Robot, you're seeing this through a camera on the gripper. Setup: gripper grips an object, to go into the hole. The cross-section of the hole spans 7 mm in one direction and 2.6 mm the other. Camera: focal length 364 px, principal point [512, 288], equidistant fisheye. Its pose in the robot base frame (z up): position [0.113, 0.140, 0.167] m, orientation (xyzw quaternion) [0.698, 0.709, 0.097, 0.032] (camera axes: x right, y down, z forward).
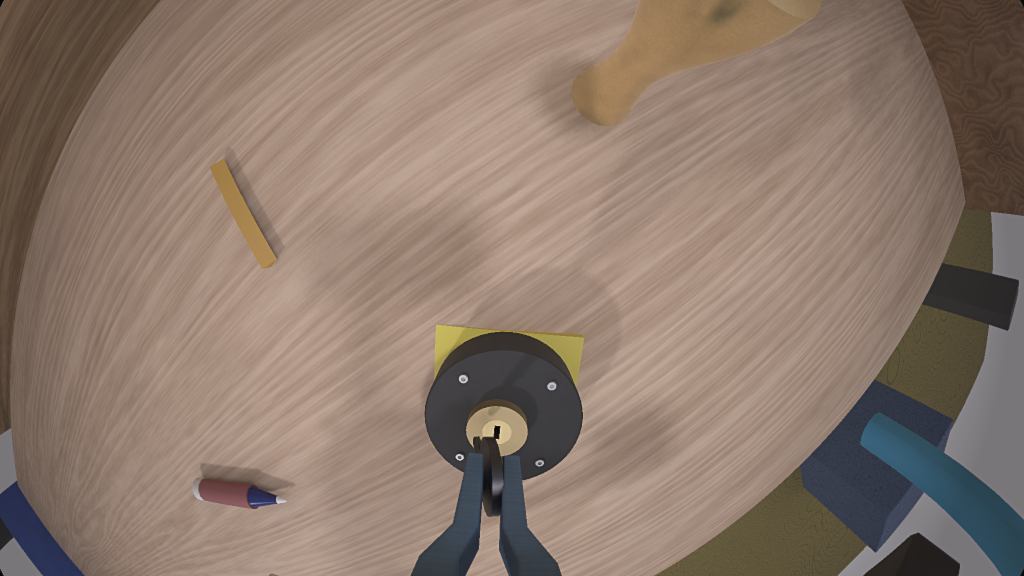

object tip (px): [475, 441]
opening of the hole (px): [496, 432]
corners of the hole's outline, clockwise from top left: [494, 425], [500, 426], [499, 439], [493, 438]
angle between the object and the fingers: 32 deg
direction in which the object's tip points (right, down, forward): [-0.23, 0.06, 0.97]
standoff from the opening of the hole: 8 mm
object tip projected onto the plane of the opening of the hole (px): [476, 430]
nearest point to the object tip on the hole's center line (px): [496, 443]
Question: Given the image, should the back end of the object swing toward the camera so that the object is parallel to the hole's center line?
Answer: no
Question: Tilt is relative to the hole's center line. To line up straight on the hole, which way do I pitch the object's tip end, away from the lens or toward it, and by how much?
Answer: Toward the lens, 15°
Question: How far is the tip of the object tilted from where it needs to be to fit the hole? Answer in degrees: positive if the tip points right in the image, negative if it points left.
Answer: -11°
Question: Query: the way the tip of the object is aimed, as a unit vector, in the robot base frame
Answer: [0.24, -0.14, -0.96]
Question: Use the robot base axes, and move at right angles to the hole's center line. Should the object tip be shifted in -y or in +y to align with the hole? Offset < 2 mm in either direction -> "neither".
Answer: +y
